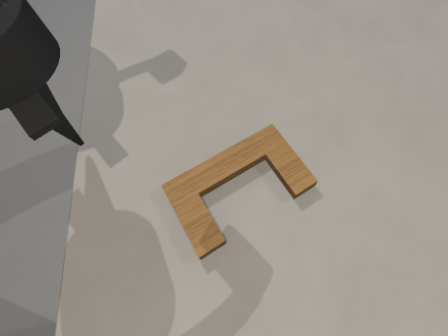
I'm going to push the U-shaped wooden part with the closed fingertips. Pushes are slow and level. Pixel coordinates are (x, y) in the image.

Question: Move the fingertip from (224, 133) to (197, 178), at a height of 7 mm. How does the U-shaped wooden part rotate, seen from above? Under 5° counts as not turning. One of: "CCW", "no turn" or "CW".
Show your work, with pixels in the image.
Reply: In the image, it goes mostly down.
The center of mass is at (235, 178).
The push's line passes left of the center of mass.
Pushing down, left of the center of mass, turns it counterclockwise.
Answer: CCW
